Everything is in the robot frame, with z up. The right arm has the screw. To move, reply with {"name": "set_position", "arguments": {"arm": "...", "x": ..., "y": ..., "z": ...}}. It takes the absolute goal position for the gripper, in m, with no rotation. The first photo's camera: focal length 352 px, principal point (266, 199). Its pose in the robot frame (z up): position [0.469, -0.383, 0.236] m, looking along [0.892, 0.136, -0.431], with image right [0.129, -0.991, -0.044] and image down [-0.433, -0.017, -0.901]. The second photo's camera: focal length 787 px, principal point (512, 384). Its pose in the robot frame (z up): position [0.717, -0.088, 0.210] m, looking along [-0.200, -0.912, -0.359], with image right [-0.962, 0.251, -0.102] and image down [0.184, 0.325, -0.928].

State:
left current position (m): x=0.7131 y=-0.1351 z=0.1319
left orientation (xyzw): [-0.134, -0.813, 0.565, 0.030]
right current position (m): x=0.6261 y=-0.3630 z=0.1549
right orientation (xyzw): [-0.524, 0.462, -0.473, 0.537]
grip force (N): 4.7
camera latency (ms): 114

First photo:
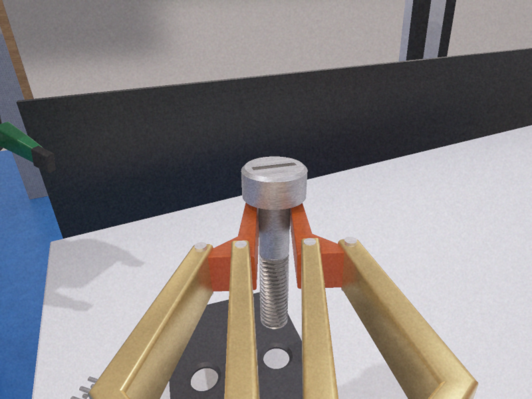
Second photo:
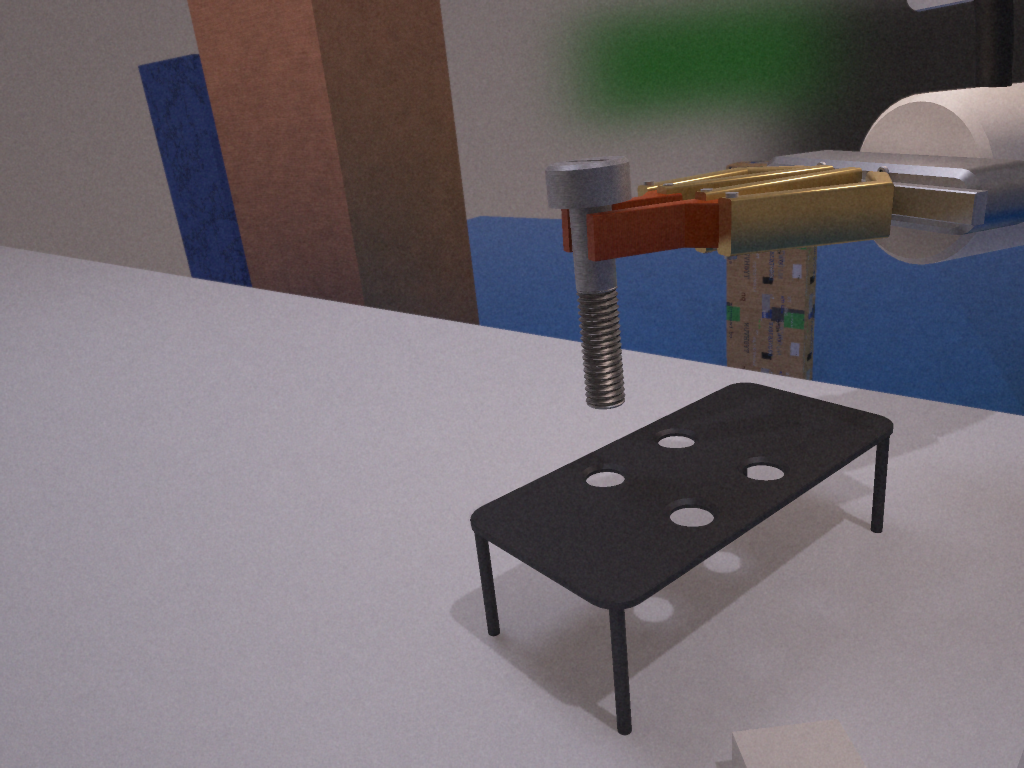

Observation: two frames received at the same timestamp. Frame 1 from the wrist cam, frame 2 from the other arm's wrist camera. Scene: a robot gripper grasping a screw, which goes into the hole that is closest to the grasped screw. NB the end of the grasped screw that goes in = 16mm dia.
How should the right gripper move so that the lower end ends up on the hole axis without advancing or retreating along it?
{"name": "set_position", "arguments": {"arm": "right", "x": 0.6285, "y": -0.3630, "z": 0.1549}}
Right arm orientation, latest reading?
[-0.524, 0.462, -0.473, 0.537]
